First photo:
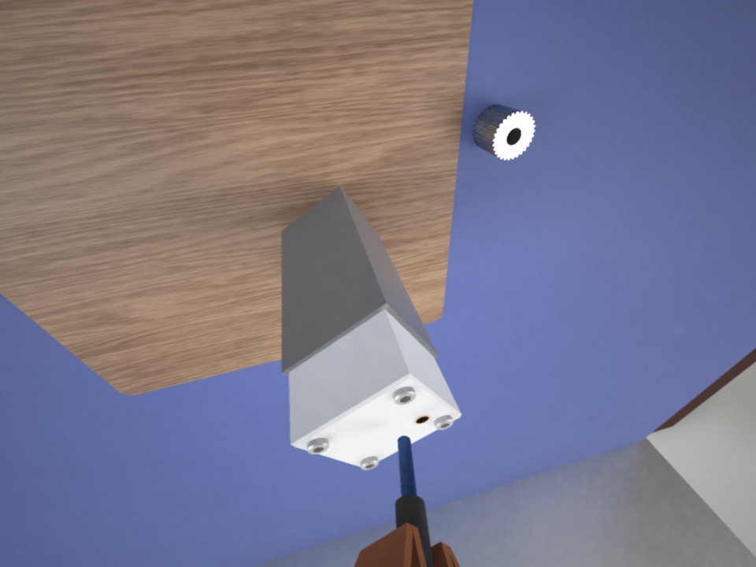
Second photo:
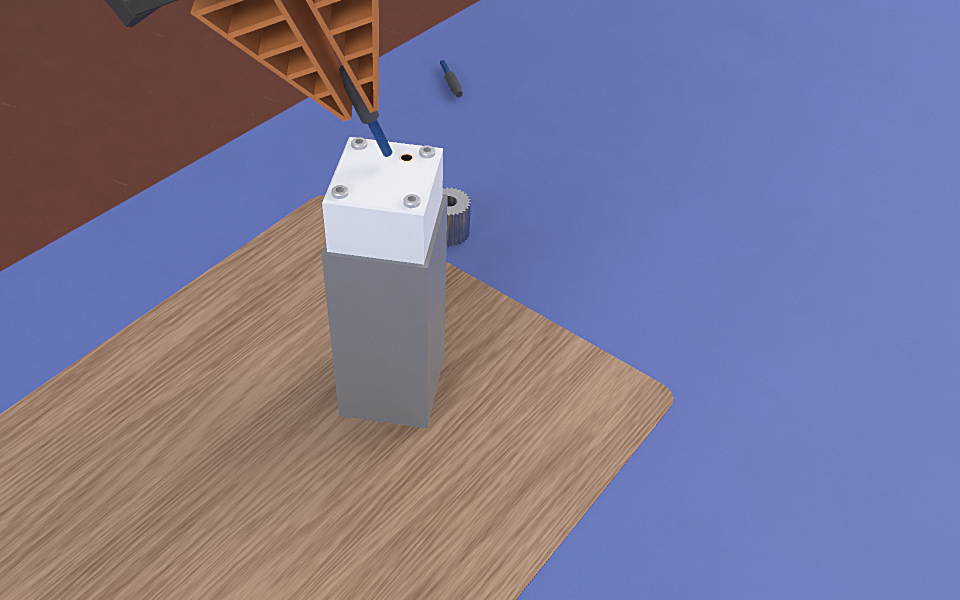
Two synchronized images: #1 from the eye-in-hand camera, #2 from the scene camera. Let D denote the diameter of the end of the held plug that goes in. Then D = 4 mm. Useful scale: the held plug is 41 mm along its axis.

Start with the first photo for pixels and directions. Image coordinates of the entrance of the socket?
(422, 419)
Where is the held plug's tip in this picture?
(403, 438)
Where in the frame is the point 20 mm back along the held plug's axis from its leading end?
(410, 513)
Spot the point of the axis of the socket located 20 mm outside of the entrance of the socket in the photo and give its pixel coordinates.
(449, 491)
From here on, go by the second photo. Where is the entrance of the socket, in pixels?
(406, 157)
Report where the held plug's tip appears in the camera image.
(388, 154)
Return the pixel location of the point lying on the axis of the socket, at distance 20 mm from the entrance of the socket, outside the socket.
(405, 115)
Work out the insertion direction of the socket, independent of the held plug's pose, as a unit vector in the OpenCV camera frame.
[-0.04, 0.70, 0.72]
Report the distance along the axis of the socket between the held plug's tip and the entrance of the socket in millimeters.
5 mm
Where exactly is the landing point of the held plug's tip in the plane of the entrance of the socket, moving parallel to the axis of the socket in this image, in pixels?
(388, 164)
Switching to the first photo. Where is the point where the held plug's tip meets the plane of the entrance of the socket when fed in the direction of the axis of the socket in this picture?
(399, 423)
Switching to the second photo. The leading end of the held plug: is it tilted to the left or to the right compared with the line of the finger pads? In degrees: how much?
0°
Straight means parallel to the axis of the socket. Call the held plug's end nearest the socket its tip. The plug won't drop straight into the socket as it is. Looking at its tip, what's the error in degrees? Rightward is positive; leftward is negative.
+21°
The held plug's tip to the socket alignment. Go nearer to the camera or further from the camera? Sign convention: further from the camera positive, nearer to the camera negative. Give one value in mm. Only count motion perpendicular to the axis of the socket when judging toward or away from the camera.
4
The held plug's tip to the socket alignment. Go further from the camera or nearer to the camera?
Further
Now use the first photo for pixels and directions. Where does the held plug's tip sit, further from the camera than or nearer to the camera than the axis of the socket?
Nearer
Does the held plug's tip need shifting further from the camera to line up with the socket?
Yes
